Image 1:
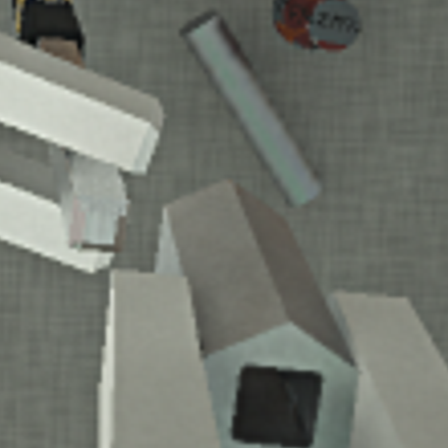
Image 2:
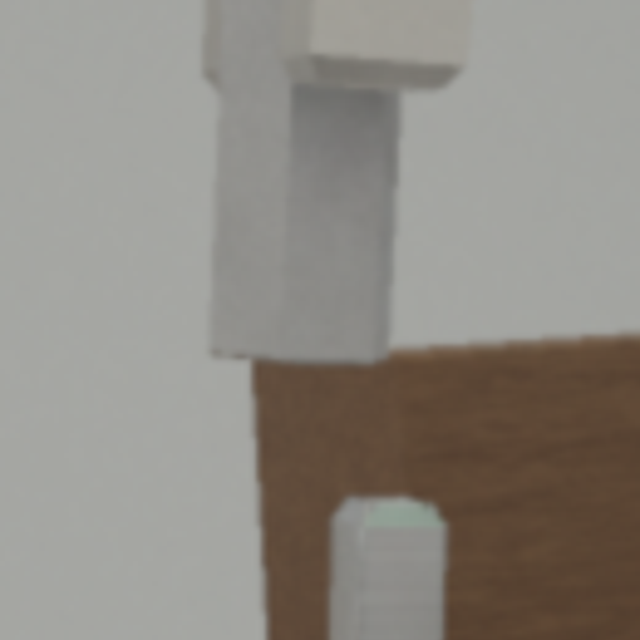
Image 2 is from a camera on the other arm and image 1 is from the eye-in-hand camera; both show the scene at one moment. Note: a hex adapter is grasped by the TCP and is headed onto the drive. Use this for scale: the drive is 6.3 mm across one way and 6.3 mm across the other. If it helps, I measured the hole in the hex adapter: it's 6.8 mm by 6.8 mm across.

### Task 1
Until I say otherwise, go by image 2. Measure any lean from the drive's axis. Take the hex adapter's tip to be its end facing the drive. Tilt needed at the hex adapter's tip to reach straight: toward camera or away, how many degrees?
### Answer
Toward, 3°
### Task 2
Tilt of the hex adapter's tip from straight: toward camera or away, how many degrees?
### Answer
Away, 3°
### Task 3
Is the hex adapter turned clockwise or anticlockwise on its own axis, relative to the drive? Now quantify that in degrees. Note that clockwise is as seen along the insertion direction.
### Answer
0 deg
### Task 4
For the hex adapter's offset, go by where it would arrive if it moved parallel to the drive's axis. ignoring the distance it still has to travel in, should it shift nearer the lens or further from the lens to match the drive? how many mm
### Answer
nearer the lens, 9.4 mm
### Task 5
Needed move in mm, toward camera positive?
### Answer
9.4 mm
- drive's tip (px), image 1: x=100, y=229
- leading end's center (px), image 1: x=219, y=243
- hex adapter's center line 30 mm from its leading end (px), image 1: x=265, y=376
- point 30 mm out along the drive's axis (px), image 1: x=131, y=350
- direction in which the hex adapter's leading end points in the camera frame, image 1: [-0.01, -0.18, 0.98]
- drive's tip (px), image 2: x=389, y=501
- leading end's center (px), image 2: x=299, y=357
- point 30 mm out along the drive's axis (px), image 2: x=403, y=78
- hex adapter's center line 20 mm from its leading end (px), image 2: x=311, y=95
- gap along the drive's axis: 9.9 mm
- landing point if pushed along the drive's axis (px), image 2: x=295, y=485
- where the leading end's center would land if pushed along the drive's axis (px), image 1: x=203, y=210
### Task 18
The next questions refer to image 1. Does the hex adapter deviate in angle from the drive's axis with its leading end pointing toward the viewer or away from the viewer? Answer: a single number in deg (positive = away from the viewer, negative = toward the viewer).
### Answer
1
